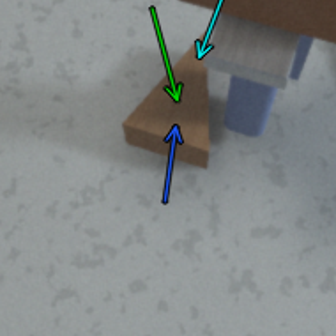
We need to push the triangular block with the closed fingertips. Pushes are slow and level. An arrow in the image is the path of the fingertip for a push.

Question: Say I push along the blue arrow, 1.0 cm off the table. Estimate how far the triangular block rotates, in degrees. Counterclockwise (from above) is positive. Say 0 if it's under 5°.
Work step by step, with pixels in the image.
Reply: The push goes from (164, 201) to (175, 127).
In the image, it goes mostly up.
The center of mass is at (180, 110).
The push's line passes through the center of mass.
Pushing up, through the center of mass, slides it with almost no turn.
Answer: 0
